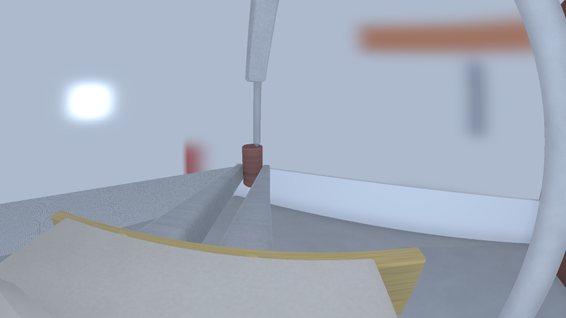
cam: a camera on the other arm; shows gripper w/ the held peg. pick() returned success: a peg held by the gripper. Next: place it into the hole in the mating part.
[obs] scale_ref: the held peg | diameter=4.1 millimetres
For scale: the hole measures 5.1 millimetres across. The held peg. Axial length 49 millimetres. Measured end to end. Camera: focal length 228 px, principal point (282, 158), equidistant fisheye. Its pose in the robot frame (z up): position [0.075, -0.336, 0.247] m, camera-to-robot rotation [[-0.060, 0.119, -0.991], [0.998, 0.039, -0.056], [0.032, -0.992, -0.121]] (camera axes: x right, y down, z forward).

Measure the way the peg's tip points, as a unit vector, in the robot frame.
[-0.30, -0.03, -0.95]
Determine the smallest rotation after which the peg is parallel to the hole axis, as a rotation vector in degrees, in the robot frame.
[2, -7, 0]
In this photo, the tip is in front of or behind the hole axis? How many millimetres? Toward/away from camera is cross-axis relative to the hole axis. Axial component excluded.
Hard to tell from this view: somewhere between 9.0 mm in front and 1.0 mm behind. I'd look again from closer, or from another side.
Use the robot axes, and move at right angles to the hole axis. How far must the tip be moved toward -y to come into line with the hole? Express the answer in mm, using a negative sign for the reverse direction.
2.9
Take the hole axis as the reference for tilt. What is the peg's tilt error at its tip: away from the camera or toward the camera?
The tip is off by 7° away from the camera.
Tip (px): (256, 146)
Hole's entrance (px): (252, 146)
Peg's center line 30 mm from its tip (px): (257, 93)
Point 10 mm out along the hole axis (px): (252, 128)
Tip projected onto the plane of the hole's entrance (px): (256, 146)
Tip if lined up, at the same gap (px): (252, 145)
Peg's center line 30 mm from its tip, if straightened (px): (256, 93)
